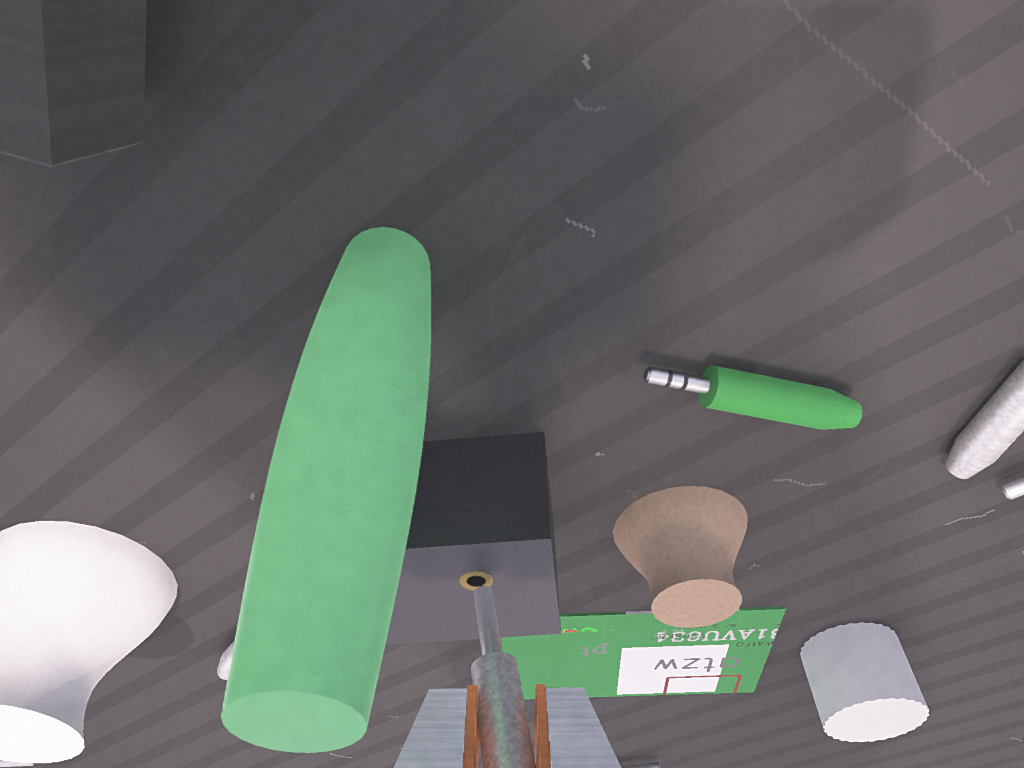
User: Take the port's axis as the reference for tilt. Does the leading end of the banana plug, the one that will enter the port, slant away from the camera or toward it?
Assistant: away
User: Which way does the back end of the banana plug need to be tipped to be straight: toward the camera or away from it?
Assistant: The back end needs to be tipped away from the camera.
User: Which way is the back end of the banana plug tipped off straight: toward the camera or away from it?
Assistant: The back end is tipped toward the camera.
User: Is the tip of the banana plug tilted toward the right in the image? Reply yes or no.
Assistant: no
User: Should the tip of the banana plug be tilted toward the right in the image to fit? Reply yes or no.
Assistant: yes
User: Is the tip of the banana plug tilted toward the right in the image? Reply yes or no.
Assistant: no
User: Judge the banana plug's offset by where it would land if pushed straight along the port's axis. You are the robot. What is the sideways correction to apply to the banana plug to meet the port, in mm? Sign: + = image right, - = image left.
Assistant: -1.4 mm
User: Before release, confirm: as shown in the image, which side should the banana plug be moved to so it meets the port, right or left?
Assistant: Left
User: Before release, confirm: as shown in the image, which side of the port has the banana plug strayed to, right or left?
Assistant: Right
